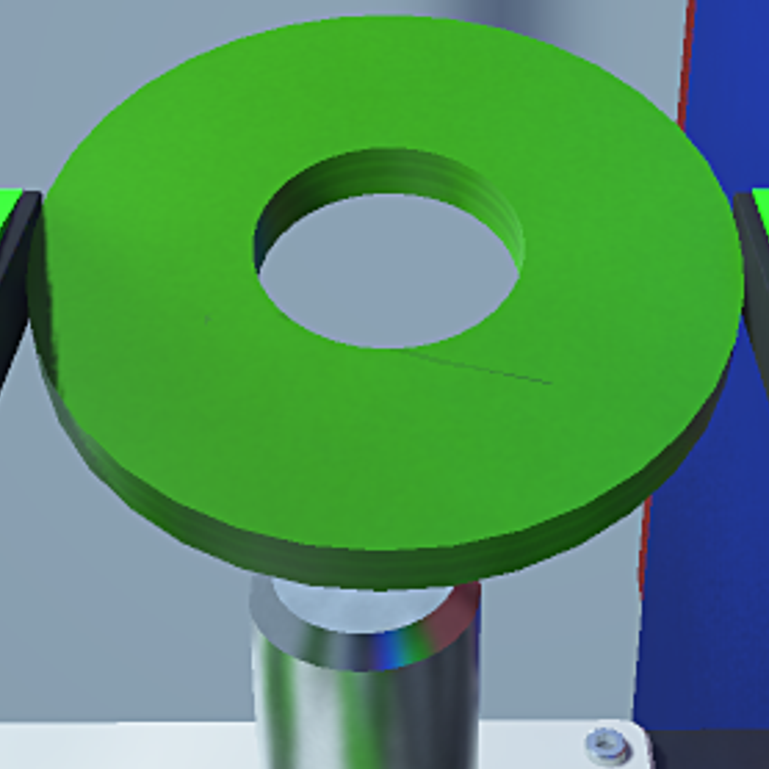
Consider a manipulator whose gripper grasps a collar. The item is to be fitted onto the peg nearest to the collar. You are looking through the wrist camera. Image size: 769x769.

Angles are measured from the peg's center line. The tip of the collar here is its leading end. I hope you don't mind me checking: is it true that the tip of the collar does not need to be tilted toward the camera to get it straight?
No
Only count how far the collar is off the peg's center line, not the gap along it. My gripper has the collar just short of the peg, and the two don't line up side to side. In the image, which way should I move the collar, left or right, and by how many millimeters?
Left, 2.3 mm
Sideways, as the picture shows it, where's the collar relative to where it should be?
Too far right
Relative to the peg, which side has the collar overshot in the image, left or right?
Right
